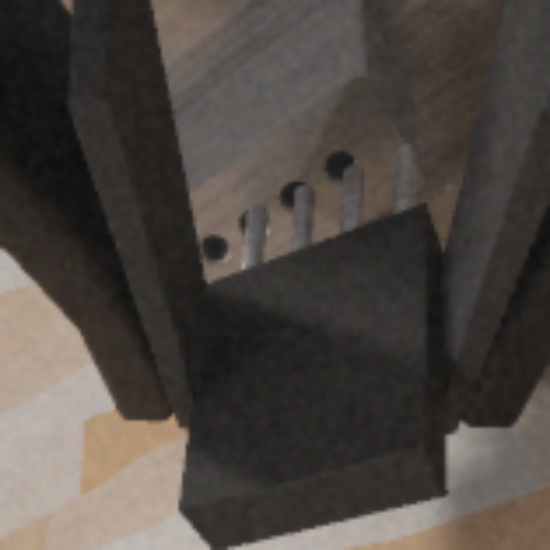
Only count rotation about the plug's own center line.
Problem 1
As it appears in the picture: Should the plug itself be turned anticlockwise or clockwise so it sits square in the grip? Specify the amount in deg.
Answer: clockwise, 24°

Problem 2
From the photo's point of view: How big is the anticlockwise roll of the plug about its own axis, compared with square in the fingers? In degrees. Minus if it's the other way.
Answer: 24
